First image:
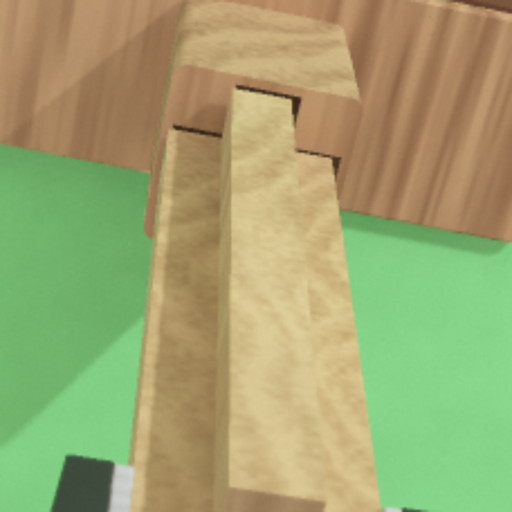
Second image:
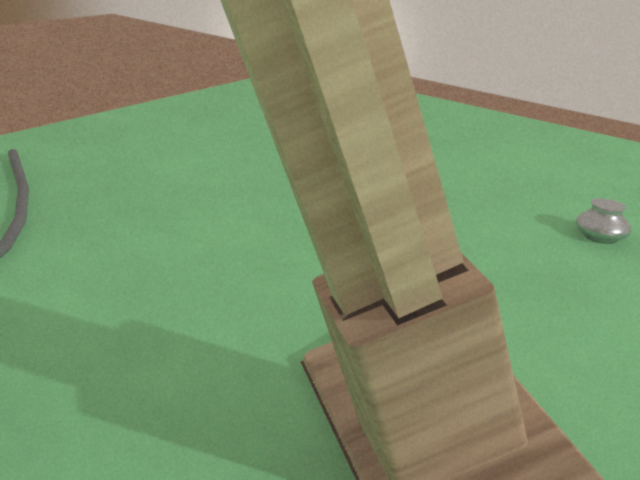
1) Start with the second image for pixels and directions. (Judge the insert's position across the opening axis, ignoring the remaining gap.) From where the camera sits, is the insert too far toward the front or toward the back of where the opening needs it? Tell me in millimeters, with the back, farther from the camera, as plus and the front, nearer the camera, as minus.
+1.2 mm
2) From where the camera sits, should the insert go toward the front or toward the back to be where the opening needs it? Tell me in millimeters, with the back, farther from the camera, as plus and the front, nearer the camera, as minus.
-1.2 mm
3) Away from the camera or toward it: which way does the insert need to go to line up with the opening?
toward
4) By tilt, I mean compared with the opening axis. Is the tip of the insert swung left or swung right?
It's swung right.
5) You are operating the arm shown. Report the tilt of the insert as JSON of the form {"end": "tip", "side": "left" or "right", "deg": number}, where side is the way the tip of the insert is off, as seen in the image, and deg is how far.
{"end": "tip", "side": "right", "deg": 2}
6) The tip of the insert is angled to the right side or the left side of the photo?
It is angled to the right side.
